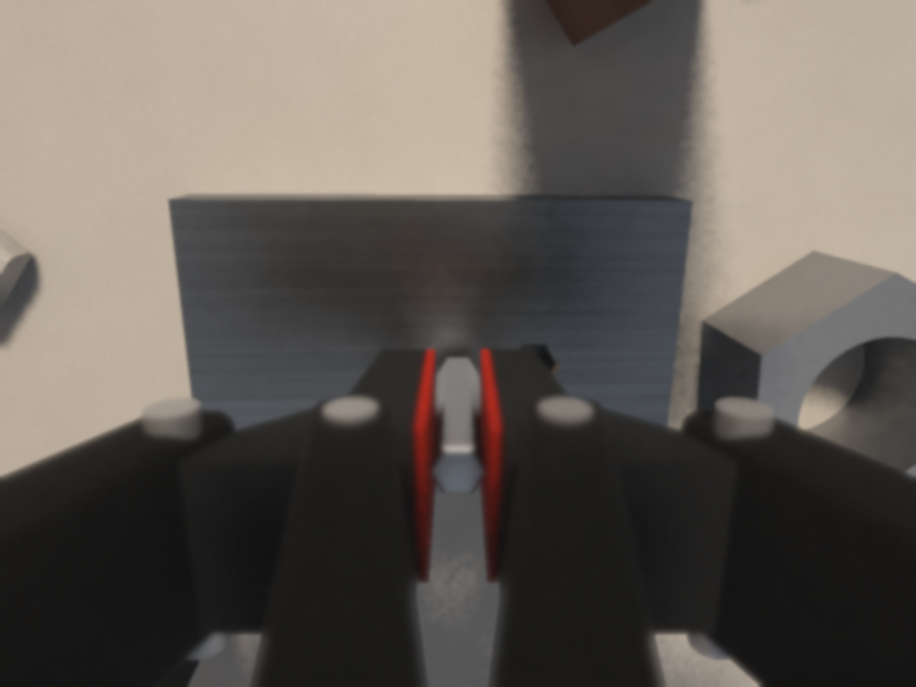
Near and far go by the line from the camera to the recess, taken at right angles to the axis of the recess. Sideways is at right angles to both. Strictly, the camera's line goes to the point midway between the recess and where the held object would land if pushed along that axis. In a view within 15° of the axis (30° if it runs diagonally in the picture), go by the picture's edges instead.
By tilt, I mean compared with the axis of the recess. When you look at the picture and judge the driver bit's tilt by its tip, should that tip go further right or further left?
The tip should go further left.

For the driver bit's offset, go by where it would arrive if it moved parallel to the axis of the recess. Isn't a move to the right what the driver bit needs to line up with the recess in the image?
Yes

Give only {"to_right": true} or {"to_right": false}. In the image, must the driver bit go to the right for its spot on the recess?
{"to_right": true}

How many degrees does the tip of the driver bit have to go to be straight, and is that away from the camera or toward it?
2°, toward the camera
